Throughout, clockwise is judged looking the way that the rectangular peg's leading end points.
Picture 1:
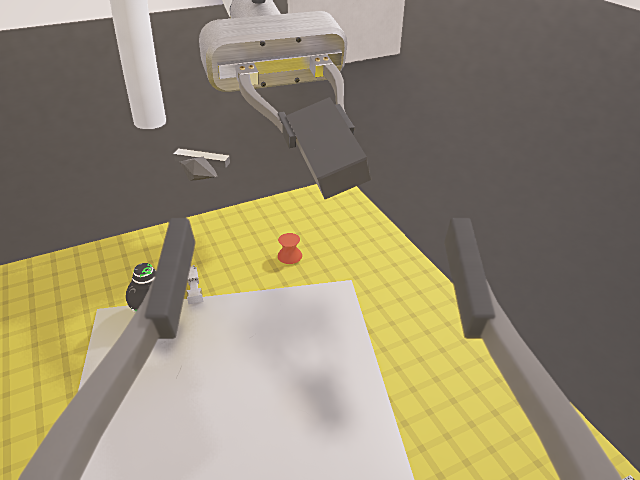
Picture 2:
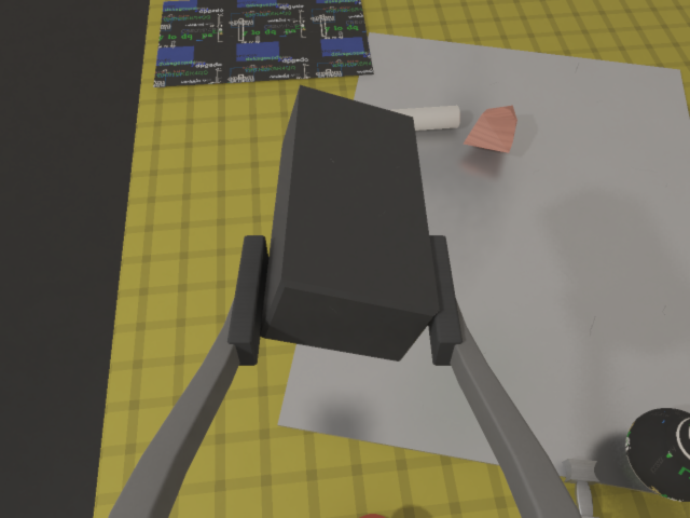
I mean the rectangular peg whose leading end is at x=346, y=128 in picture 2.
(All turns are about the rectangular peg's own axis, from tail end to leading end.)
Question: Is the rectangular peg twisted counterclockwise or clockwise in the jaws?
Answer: Clockwise
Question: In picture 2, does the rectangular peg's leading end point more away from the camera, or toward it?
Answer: Away
